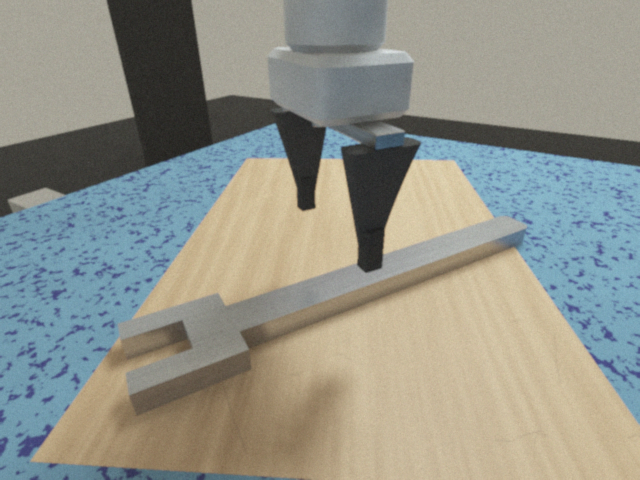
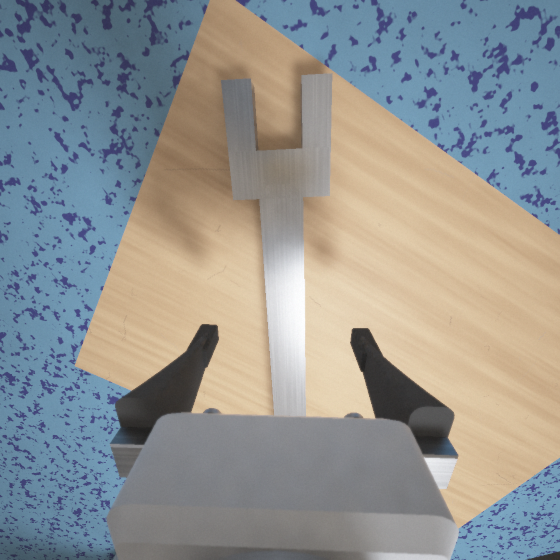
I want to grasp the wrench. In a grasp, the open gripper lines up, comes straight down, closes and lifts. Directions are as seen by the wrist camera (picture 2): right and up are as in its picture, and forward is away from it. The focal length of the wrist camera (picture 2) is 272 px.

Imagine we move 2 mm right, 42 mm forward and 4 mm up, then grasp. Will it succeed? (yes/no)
yes
